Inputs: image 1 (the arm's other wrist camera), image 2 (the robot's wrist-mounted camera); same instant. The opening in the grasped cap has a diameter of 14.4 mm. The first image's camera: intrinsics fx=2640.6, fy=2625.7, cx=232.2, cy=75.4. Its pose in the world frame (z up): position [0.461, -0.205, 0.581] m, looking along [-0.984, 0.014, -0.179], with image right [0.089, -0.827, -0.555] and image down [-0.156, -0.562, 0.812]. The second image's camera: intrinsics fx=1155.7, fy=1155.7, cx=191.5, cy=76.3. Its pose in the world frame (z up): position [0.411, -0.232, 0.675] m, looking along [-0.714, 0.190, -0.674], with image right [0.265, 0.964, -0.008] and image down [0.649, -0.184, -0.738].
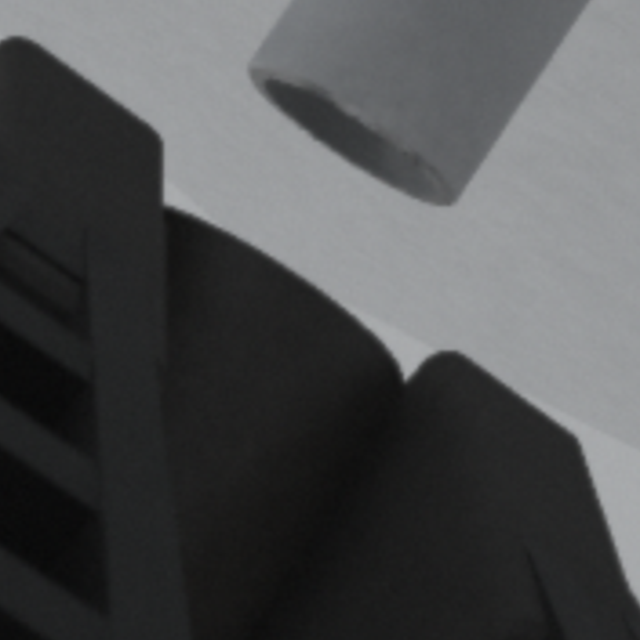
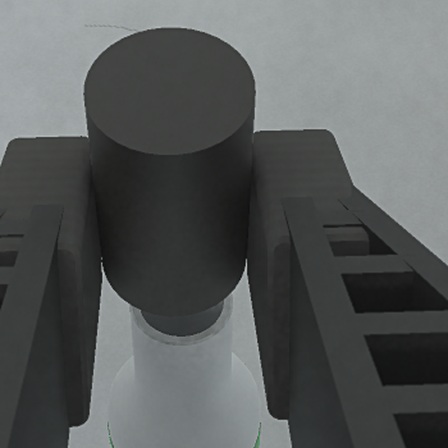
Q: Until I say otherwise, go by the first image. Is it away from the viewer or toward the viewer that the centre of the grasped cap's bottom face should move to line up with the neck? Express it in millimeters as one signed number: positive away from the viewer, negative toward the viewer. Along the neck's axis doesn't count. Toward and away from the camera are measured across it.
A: 0
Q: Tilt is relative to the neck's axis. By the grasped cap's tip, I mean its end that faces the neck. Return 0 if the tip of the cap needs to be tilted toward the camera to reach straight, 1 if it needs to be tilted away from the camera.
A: 0
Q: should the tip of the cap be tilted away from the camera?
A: no
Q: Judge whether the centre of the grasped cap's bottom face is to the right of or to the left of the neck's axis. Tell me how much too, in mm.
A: 1 mm right
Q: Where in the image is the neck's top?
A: [348, 137]
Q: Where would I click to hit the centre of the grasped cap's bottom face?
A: [261, 291]
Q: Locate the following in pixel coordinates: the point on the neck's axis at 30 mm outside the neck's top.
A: [24, 619]
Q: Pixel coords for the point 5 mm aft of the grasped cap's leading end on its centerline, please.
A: [210, 371]
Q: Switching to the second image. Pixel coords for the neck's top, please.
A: [181, 300]
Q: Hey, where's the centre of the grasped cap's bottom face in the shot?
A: [174, 254]
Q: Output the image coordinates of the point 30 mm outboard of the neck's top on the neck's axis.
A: [177, 134]
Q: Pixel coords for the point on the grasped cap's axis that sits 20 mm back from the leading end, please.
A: [171, 150]
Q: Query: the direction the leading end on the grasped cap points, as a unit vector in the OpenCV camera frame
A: [0.00, 0.68, 0.73]
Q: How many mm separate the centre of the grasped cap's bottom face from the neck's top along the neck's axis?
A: 9 mm
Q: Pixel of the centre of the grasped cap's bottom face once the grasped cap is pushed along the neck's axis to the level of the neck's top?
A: [175, 300]
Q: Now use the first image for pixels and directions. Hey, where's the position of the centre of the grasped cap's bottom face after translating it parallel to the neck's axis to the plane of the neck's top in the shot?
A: [359, 145]
